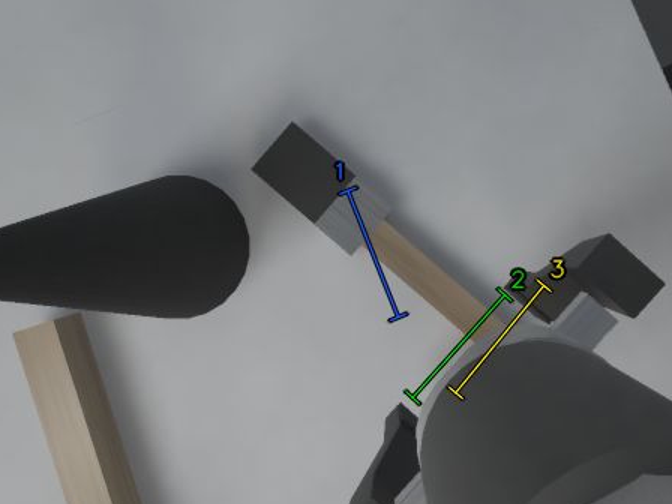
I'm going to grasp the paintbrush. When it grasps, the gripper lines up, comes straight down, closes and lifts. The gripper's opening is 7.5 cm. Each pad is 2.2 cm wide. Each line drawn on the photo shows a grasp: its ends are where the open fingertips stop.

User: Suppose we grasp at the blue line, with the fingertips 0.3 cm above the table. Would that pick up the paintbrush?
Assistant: No
